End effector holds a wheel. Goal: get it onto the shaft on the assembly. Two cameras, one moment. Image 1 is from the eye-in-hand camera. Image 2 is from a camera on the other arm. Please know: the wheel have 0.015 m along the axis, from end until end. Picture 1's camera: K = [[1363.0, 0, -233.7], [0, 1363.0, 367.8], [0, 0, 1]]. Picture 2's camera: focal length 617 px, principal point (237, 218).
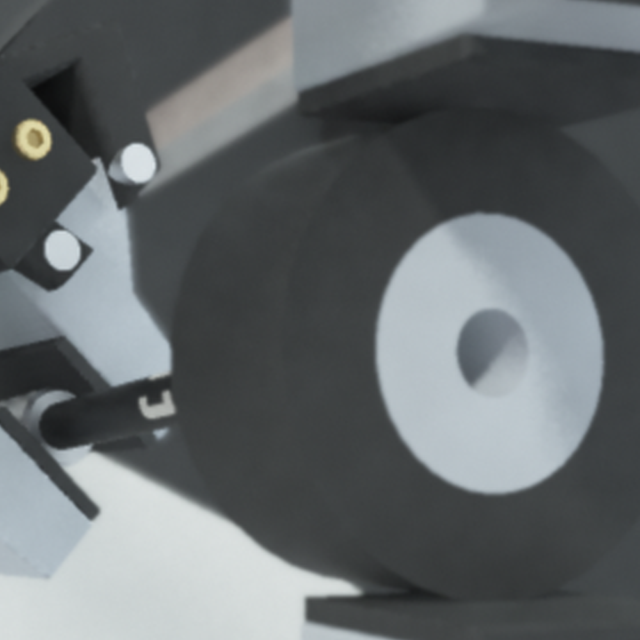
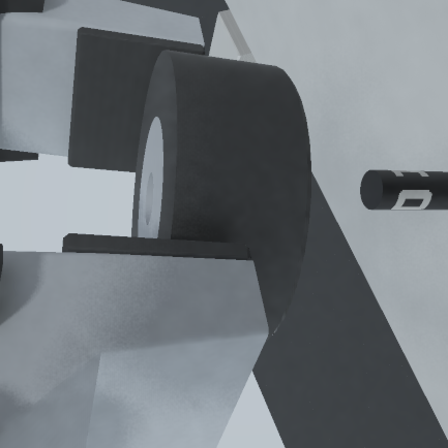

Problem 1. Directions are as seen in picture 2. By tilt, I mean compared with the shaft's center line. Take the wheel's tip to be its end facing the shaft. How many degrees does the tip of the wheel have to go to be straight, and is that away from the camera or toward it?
5°, away from the camera
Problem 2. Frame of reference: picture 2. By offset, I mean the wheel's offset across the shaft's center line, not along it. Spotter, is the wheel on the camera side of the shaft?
No
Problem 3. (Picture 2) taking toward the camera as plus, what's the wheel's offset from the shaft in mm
-2.2 mm
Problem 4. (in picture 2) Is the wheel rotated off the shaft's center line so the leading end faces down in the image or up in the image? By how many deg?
down, 4 degrees
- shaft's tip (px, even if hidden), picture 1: (211, 389)
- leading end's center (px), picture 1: (355, 361)
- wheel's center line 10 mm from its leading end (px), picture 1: (444, 356)
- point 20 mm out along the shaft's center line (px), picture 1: (354, 353)
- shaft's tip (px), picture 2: (371, 189)
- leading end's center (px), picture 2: (259, 207)
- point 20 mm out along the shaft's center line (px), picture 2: (237, 187)
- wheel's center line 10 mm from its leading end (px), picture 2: (185, 201)
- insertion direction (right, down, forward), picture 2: [0.93, 0.00, 0.36]
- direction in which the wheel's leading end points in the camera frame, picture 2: [0.96, 0.07, 0.27]
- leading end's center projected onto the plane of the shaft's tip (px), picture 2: (362, 207)
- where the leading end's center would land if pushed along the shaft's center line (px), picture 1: (241, 388)
